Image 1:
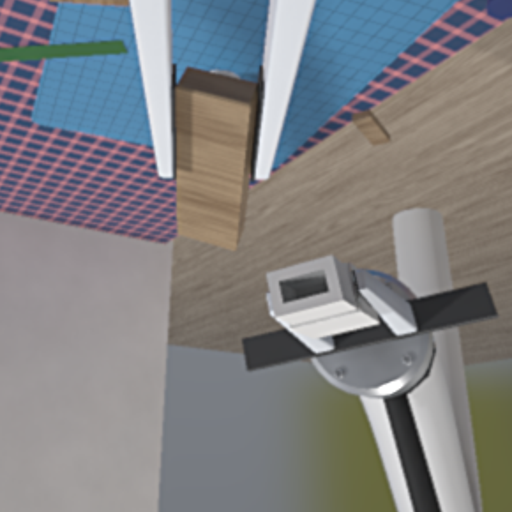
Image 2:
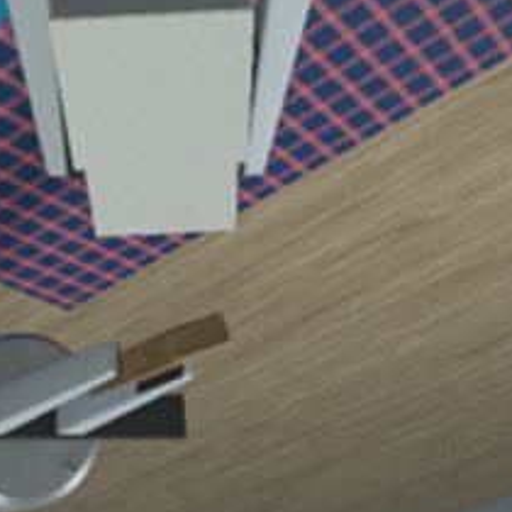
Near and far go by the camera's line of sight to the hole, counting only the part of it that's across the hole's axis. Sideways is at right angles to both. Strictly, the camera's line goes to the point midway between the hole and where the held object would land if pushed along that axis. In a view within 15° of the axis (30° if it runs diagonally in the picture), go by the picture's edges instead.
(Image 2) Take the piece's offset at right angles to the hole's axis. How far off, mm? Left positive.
-6.2 mm

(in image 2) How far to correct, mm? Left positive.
6.2 mm

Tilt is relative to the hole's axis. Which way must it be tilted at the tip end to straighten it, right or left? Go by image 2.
left

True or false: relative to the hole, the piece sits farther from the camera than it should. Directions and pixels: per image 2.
True

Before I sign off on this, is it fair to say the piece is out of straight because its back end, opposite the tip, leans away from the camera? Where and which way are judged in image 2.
Yes
